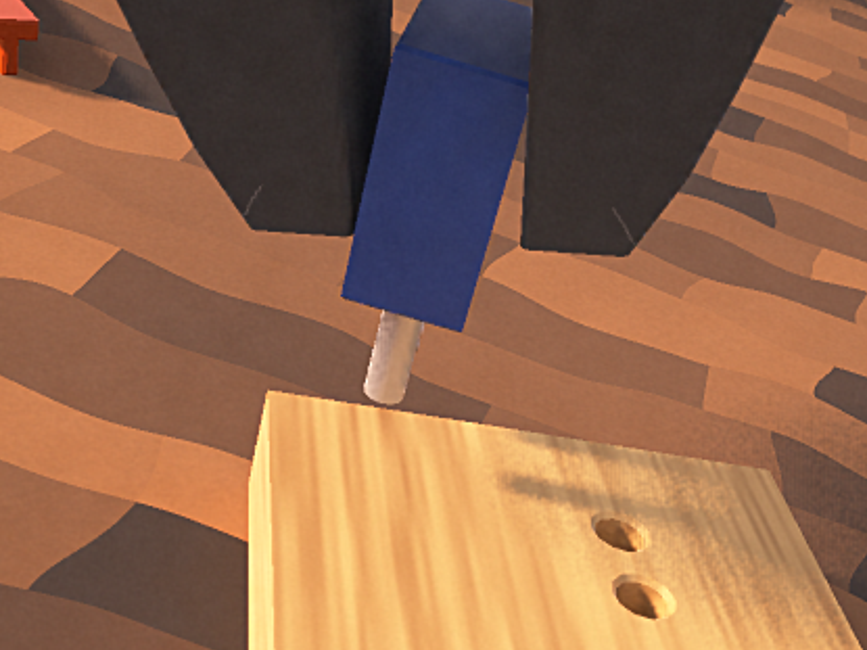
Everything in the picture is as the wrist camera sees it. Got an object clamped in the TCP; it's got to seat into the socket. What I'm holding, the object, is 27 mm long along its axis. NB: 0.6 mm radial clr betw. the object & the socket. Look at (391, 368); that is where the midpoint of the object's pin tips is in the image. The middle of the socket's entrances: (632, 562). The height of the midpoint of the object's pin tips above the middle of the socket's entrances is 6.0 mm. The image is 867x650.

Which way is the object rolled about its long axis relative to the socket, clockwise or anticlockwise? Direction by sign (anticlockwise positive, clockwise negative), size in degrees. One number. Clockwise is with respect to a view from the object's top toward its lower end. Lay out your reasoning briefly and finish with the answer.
Across its lower end, its midline runs from (374, 363) to (409, 373)
Matched to the socket, that would run from (373, 365) to (409, 370)
So it's rolled about 15° clockwise
Answer: -15

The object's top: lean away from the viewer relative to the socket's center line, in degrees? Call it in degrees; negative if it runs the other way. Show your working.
If it were straight, the object would be seen about 60° from end-on
It's seen about 60° from end-on
Its top leans 60 - 60 = 0°
Answer: 0

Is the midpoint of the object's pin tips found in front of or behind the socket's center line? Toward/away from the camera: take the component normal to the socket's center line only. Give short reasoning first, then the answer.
Lower end at (391, 368), socket at (632, 562)
Gap along the axis ≈ 6.0 mm
Pushed straight in, it lands at (375, 428)
Its miss has a component of 36.1 px away from the viewer
Scale that way ≈ 6.78 px/mm
Offset = 36.1 / 6.78 = 5.3 mm
Answer: Behind

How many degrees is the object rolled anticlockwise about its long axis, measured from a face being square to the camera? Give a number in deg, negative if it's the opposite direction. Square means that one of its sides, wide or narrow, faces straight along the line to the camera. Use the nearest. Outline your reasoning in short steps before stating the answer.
Across its lower end, its midline runs from (374, 363) to (409, 373)
Square to the camera, that would run from (374, 363) to (409, 372)
So it's rolled about 2° clockwise
Answer: -2

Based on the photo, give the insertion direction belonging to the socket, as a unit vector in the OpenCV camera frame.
[-0.25, 0.72, 0.65]

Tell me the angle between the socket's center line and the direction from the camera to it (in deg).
56

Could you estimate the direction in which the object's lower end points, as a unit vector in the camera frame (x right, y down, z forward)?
[-0.23, 0.72, 0.65]
